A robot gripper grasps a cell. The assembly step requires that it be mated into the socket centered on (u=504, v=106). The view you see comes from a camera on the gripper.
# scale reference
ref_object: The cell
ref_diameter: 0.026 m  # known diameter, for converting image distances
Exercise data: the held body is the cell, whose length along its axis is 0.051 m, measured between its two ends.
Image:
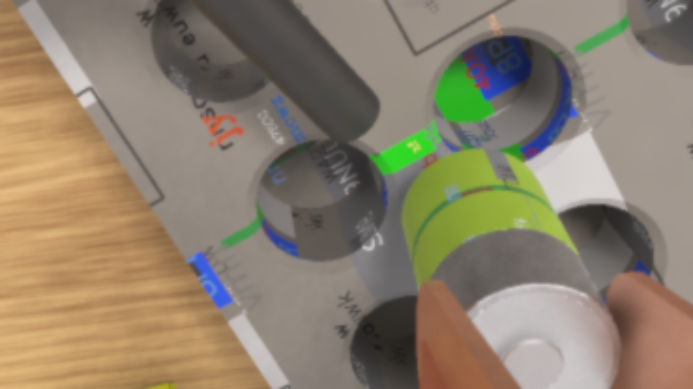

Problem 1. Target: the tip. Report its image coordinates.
(472, 212)
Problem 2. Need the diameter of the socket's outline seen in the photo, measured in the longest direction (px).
145
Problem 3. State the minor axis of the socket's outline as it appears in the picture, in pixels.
128
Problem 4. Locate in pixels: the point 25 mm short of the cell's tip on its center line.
(498, 278)
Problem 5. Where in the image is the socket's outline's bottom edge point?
(496, 171)
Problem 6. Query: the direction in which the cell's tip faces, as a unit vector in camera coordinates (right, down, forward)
[0.07, -0.46, 0.88]
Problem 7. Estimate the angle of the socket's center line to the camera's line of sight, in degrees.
21.2
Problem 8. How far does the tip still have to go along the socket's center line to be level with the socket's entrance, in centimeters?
1.46 cm
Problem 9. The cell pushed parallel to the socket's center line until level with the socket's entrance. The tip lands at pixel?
(457, 185)
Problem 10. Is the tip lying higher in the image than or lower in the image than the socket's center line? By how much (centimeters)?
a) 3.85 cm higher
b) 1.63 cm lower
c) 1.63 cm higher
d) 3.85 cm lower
b
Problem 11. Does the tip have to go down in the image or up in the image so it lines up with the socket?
Up
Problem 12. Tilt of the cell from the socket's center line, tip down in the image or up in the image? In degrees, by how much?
4.5° up
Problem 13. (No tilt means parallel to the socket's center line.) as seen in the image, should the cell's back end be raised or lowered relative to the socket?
it should be raised.
